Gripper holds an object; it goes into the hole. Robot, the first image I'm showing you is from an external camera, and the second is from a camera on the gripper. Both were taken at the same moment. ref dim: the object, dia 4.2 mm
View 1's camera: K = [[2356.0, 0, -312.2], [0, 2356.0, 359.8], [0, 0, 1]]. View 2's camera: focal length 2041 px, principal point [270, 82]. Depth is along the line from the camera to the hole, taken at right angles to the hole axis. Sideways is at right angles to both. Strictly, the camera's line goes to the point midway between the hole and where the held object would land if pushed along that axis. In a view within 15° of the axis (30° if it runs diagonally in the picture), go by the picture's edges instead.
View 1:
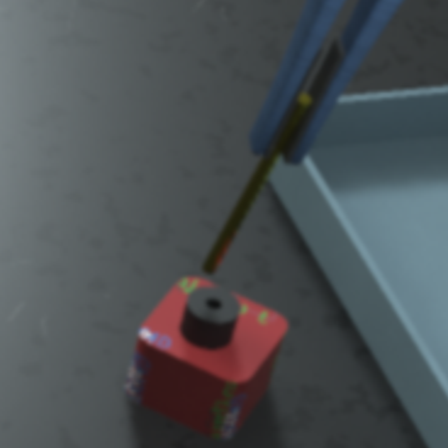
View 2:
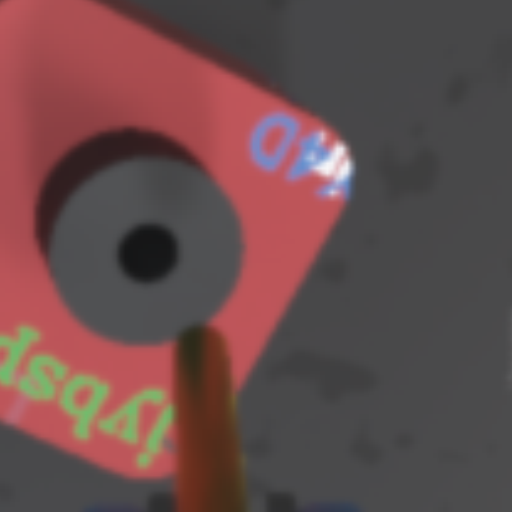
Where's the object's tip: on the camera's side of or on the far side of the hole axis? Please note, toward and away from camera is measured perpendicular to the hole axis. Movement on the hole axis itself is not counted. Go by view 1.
far side

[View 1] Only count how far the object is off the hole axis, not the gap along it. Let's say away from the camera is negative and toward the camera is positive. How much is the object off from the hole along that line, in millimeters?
-5 mm

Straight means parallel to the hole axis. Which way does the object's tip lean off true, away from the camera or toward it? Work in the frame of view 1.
Away

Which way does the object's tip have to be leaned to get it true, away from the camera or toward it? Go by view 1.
Toward
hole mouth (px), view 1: [213, 303]
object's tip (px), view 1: [208, 269]
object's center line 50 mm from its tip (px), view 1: [279, 141]
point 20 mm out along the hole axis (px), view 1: [228, 249]
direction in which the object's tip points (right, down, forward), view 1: [-0.21, 0.64, 0.74]
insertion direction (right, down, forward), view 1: [-0.05, 0.72, 0.69]
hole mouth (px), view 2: [148, 253]
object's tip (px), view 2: [201, 351]
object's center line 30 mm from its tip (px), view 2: [209, 479]
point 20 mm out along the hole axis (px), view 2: [196, 333]
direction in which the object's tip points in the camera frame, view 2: [-0.05, -0.12, 0.99]
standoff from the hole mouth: 8 mm
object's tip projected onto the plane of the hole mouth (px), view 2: [183, 320]
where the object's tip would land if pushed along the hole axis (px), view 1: [202, 289]

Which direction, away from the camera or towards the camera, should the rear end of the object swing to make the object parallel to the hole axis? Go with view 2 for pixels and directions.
away

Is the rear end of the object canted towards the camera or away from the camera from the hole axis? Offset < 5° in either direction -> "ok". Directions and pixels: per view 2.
towards
